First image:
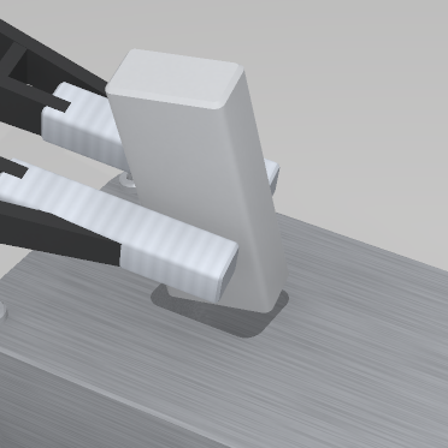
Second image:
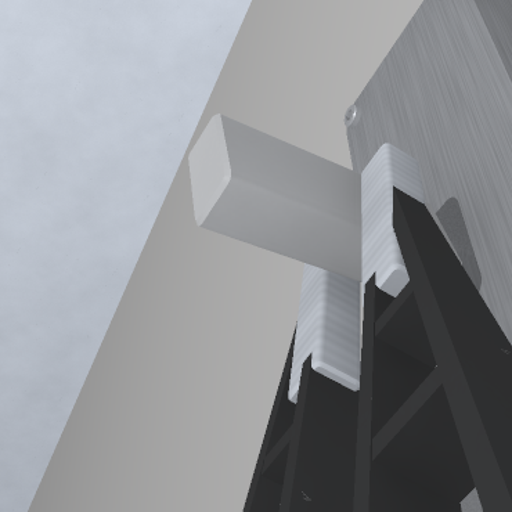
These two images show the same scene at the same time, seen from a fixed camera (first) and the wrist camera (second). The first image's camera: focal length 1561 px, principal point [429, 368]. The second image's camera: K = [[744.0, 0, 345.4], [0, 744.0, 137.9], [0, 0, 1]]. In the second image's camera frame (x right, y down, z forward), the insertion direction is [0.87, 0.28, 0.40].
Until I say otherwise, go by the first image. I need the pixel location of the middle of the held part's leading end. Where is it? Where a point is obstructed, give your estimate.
[229, 285]
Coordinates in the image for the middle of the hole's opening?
[219, 297]
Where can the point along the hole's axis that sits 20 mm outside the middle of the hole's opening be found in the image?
[205, 206]
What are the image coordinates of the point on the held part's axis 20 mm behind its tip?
[207, 202]
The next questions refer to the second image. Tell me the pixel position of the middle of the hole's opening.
[448, 259]
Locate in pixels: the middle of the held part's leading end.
[431, 253]
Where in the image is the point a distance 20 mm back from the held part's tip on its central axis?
[343, 219]
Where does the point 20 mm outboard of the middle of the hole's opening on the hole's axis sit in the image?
[352, 233]
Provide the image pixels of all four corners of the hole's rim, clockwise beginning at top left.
[455, 190], [485, 287], [440, 331], [417, 234]
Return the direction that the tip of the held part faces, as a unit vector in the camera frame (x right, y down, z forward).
[0.81, 0.36, 0.47]
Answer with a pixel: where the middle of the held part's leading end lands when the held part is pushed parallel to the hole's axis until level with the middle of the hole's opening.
[442, 256]
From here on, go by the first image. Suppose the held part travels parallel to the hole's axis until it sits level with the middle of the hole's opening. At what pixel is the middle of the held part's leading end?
[230, 296]
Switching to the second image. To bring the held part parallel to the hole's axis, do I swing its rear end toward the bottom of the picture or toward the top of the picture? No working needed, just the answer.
Down
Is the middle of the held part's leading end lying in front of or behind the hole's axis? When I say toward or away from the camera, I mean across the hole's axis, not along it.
Behind
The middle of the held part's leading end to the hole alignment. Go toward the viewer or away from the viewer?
Toward
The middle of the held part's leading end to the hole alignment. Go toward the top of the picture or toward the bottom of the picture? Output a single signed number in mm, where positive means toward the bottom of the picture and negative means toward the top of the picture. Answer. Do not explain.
0.2
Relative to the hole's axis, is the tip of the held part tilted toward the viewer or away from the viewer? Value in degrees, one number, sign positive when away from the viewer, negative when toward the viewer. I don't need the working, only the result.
5
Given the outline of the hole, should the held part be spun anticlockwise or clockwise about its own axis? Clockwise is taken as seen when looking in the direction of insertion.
Clockwise
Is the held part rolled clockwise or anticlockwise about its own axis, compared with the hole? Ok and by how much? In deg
12 degrees anticlockwise
